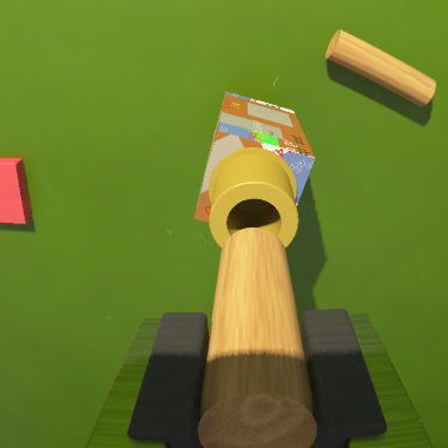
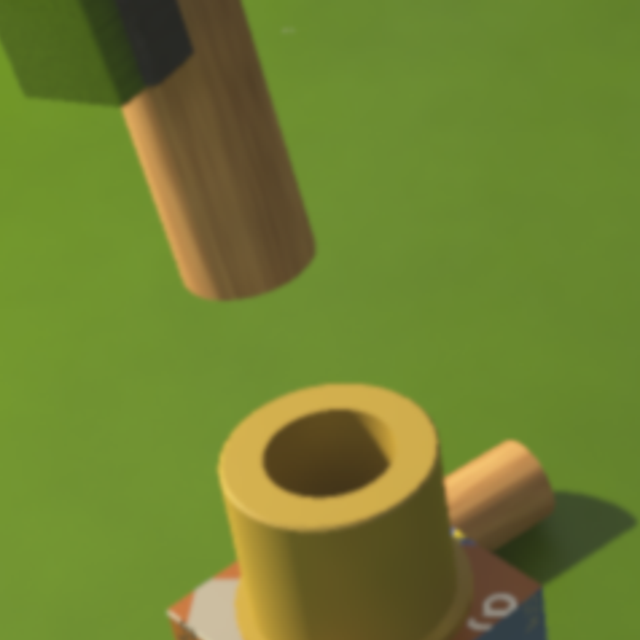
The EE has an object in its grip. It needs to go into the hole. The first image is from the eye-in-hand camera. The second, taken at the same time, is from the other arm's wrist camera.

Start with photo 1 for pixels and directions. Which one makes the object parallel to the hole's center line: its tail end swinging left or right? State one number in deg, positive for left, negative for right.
0

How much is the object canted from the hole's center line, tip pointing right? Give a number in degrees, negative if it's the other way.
0

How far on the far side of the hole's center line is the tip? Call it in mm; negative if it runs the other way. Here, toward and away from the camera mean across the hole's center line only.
-6.2

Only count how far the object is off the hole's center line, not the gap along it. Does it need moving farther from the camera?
Yes.

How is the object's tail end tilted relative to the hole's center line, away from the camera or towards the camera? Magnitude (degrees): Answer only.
8° towards

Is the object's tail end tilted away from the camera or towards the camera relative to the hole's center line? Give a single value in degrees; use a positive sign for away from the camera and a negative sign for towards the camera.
-8
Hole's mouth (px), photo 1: (254, 223)
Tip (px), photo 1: (253, 258)
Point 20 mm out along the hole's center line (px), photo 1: (255, 259)
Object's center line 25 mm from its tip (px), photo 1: (254, 314)
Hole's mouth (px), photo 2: (329, 452)
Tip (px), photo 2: (250, 261)
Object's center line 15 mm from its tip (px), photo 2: (214, 153)
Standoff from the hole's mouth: 29.0 mm
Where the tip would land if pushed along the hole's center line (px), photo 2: (285, 443)
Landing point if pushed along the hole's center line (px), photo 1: (251, 205)
